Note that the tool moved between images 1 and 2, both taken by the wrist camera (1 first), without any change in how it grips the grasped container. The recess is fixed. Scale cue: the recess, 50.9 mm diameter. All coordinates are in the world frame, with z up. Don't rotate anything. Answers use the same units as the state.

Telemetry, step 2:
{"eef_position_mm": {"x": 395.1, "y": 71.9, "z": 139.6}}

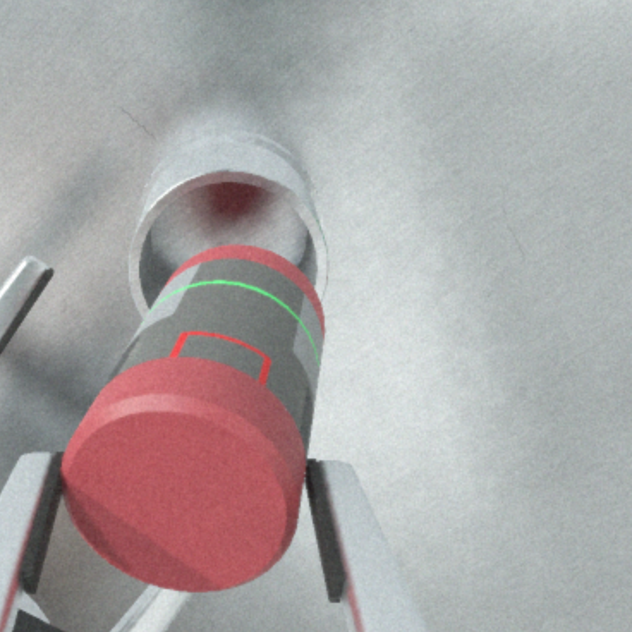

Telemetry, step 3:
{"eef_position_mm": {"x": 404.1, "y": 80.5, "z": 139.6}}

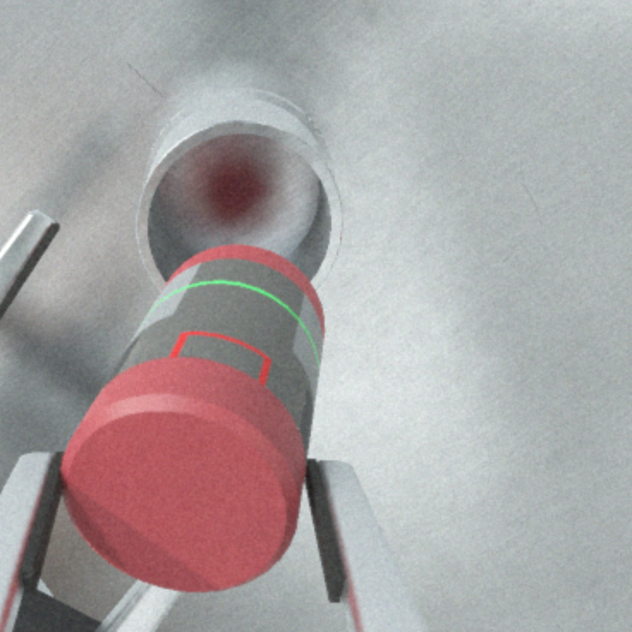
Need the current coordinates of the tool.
{"x": 404.1, "y": 80.5, "z": 139.6}
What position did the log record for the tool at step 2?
{"x": 395.1, "y": 71.9, "z": 139.6}
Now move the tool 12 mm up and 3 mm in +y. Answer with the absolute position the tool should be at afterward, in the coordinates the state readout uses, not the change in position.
{"x": 404.1, "y": 83.5, "z": 151.6}
